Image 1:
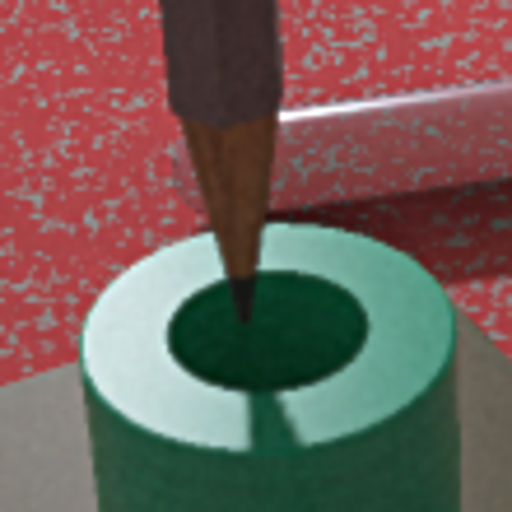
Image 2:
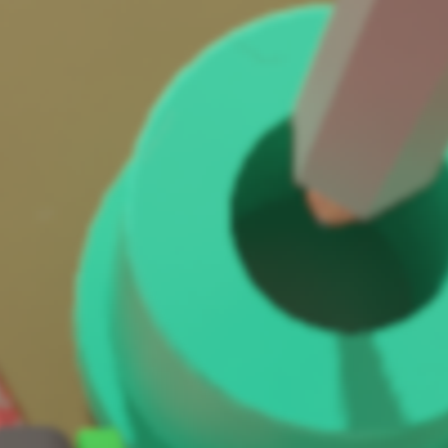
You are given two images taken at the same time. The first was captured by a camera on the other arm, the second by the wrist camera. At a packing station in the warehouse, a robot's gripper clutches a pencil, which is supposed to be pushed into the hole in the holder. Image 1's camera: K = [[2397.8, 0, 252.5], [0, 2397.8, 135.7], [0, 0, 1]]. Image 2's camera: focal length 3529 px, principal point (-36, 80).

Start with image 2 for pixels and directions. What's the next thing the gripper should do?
It's lined up and straight, so slide it straight in.
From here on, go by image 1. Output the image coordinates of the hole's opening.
(267, 329)
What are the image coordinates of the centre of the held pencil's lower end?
(245, 320)
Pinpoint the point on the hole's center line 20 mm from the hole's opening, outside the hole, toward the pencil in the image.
(250, 110)
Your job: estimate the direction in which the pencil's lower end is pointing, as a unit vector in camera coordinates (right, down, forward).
[0.06, 0.84, 0.53]
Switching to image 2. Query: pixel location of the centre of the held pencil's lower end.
(325, 218)
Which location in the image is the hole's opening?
(347, 217)
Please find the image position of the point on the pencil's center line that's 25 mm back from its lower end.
(371, 124)
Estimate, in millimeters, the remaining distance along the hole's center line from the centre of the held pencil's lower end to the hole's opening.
1 mm
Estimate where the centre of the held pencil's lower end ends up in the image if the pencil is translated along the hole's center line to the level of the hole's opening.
(323, 222)
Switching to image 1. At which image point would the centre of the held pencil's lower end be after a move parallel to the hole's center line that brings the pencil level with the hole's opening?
(246, 332)
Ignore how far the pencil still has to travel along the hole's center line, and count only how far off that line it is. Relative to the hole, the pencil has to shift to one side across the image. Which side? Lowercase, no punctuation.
right
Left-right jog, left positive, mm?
-2 mm
